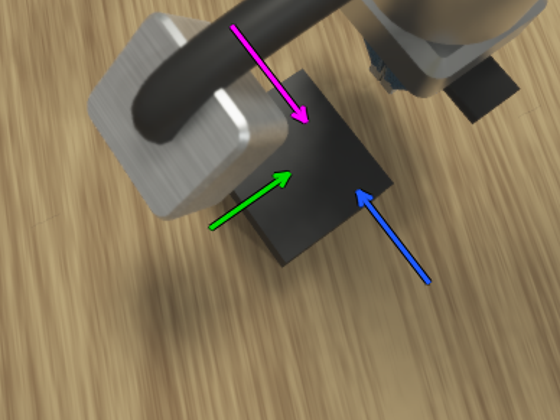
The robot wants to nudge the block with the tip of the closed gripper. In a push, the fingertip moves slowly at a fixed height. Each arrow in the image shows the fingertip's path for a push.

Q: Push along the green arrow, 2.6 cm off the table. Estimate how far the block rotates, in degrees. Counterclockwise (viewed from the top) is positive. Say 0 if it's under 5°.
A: 0
